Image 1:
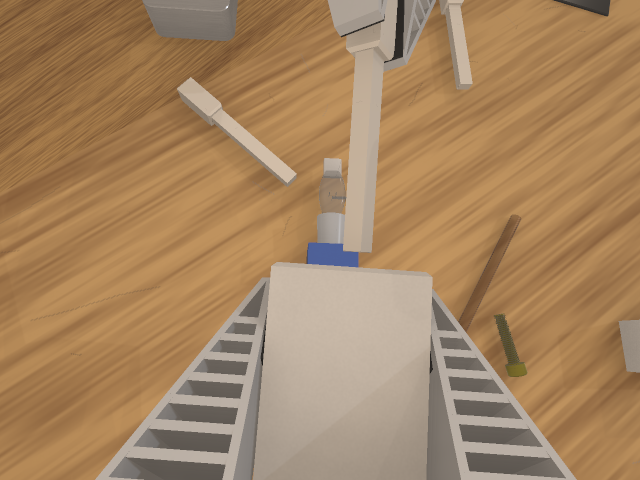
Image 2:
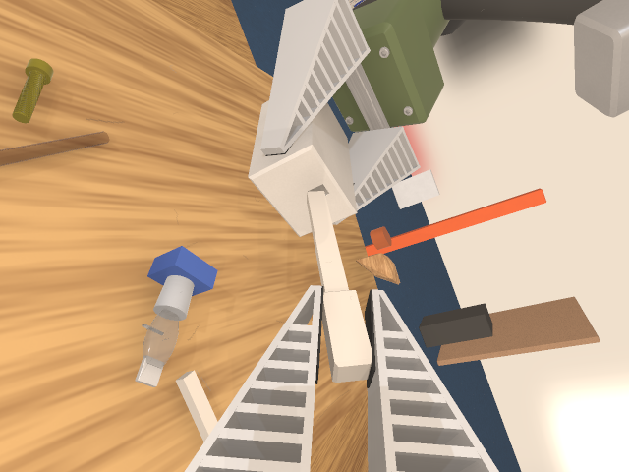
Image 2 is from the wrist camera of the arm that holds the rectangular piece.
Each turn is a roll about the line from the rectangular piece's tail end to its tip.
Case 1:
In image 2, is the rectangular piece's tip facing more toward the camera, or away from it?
away
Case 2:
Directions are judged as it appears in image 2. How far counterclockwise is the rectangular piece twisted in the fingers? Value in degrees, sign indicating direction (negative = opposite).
1
